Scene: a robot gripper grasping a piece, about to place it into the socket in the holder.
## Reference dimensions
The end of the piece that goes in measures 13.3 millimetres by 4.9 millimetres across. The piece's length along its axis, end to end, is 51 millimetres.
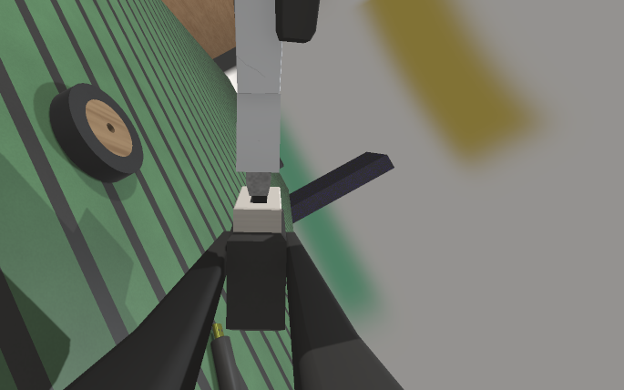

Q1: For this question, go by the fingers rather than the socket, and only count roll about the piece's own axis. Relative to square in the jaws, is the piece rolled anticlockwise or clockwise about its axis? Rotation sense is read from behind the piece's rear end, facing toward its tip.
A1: Clockwise
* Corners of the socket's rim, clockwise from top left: [252, 189], [267, 190], [266, 203], [249, 202]
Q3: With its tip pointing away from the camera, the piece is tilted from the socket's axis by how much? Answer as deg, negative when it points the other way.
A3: 0
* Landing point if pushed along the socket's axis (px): [258, 237]
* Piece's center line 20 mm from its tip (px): [261, 98]
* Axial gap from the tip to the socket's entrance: 0.0110 m
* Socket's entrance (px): [259, 196]
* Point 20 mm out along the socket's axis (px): [260, 134]
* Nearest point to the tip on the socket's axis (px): [259, 162]
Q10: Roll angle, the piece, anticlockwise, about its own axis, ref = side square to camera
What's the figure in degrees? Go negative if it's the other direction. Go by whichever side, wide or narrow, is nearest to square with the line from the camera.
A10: -2
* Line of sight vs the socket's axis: 72°
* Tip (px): [259, 188]
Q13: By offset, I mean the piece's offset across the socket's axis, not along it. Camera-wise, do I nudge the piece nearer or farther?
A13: farther
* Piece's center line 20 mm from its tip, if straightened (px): [261, 98]
